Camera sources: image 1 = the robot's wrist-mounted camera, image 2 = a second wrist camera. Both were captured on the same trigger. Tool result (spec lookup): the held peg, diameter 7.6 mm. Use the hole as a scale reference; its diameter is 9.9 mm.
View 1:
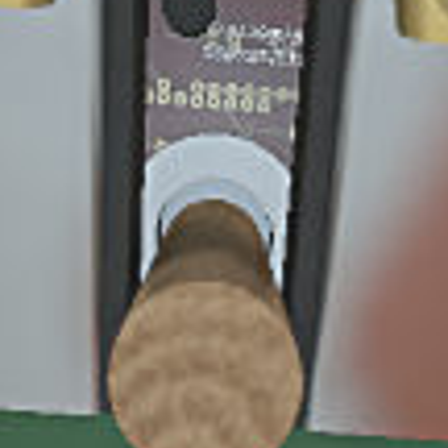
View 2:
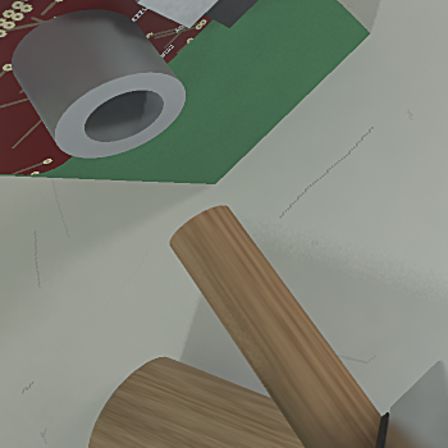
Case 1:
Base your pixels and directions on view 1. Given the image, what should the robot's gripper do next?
It's lined up and straight, so push it straight in.

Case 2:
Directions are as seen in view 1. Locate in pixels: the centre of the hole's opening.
[214, 240]

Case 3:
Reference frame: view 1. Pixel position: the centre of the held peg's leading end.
[212, 255]

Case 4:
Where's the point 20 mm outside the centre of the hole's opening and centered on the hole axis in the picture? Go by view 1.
[212, 259]

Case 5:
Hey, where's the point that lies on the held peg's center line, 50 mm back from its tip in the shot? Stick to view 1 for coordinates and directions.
[207, 355]

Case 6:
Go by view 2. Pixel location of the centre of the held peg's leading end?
[200, 226]

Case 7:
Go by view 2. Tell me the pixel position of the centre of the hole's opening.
[126, 116]

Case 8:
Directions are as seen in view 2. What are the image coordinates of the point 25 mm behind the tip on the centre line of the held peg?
[322, 399]

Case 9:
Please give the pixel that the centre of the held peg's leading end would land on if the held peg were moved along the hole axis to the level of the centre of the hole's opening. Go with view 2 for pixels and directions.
[124, 116]

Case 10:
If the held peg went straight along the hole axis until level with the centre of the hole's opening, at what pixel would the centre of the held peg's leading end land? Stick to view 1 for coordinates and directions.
[214, 236]
